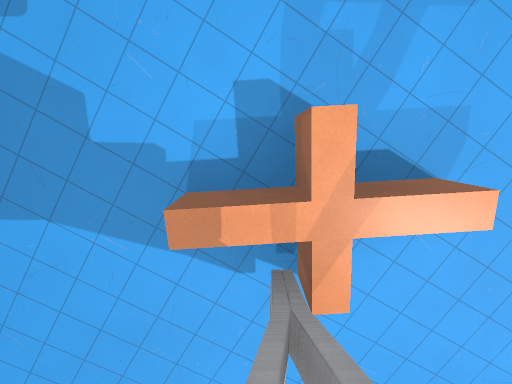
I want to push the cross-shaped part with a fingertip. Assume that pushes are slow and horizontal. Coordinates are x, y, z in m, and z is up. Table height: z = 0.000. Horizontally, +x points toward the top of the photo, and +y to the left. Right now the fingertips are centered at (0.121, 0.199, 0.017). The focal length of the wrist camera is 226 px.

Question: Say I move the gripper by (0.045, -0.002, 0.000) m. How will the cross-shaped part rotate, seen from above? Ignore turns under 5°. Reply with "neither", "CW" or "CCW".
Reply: CW

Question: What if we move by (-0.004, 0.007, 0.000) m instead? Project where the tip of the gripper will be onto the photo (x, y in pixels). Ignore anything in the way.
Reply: (266, 295)

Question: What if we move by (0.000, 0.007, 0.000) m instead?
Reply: (266, 288)
